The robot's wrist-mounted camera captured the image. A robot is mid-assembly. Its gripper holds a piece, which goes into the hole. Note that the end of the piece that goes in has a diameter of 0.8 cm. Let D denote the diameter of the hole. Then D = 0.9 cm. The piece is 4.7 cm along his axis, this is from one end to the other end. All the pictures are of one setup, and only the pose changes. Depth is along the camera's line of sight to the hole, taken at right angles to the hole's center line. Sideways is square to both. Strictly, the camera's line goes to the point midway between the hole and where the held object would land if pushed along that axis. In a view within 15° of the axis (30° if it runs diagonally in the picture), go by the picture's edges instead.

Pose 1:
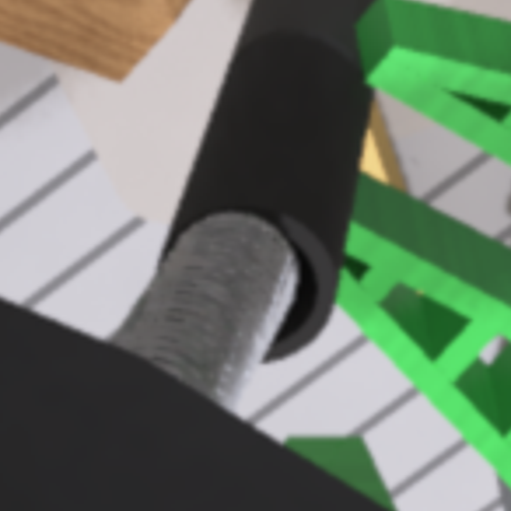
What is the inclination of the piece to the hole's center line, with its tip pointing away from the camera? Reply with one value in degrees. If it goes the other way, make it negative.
5

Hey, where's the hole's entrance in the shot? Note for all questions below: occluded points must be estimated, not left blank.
[246, 286]

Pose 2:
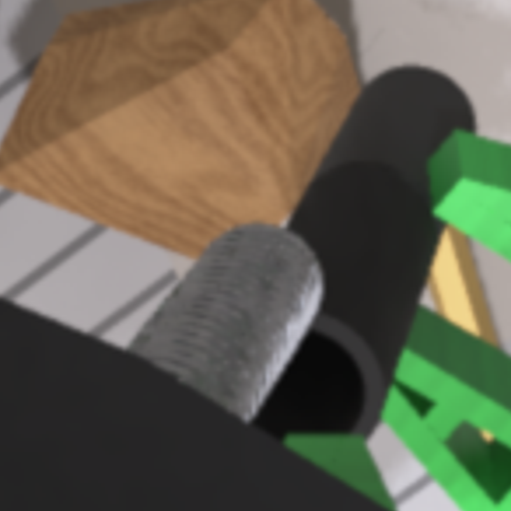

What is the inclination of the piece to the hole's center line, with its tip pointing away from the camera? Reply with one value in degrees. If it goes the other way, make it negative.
0

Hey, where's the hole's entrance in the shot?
[295, 391]

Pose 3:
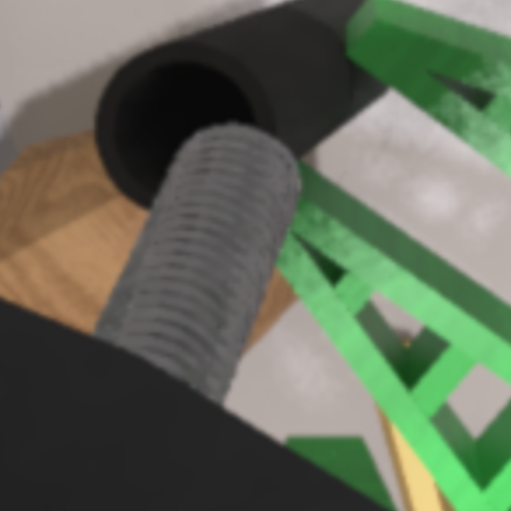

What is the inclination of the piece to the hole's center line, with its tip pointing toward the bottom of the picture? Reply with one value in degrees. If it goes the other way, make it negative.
-21

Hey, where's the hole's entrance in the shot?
[185, 132]

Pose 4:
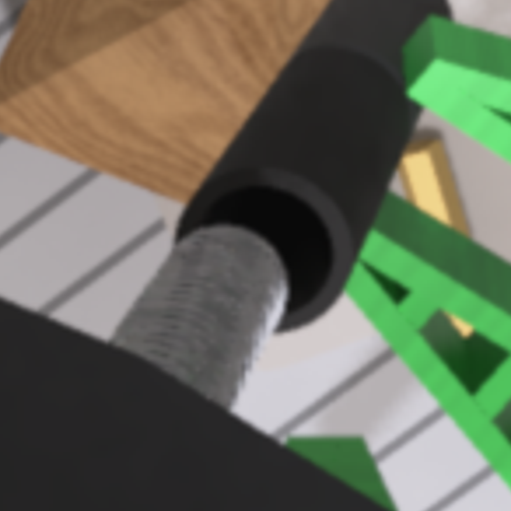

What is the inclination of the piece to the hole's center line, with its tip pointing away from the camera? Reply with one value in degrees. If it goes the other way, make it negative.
2

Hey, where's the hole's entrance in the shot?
[263, 251]

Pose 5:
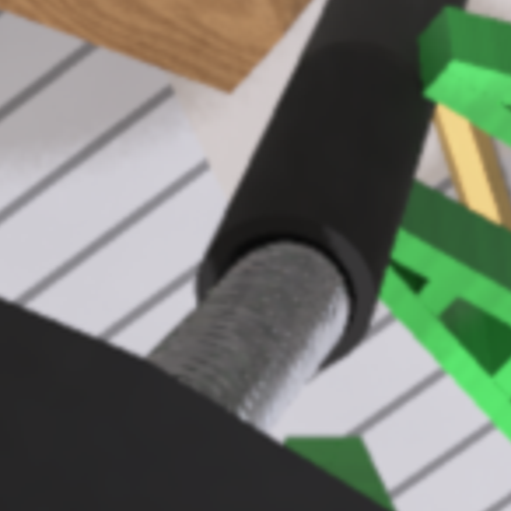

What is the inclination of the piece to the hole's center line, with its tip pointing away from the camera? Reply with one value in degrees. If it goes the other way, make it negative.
8

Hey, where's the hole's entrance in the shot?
[285, 295]

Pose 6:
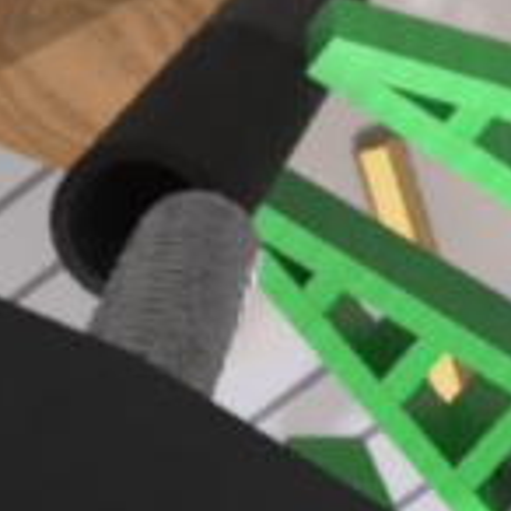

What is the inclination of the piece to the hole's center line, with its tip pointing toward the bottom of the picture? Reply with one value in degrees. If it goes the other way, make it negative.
-3

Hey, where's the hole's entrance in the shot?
[140, 227]

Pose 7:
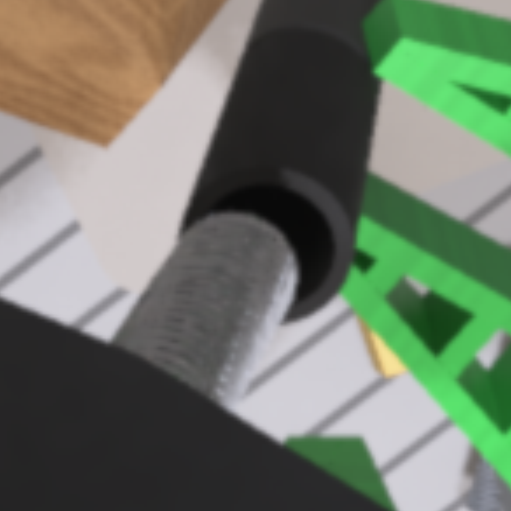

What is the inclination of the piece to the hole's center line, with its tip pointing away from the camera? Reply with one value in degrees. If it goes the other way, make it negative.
2

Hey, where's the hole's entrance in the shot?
[266, 247]

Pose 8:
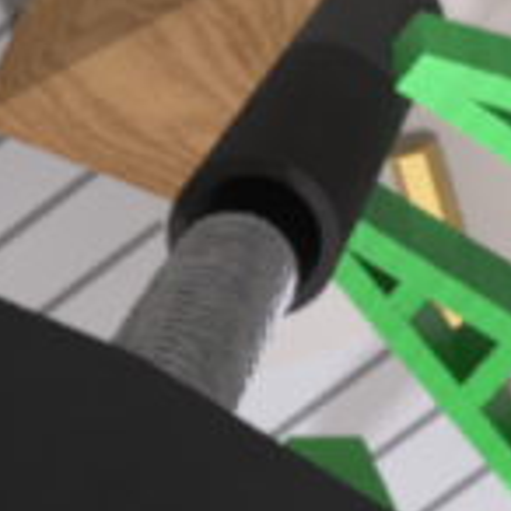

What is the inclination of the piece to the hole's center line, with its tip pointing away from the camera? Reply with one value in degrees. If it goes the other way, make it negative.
0

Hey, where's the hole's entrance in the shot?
[253, 239]
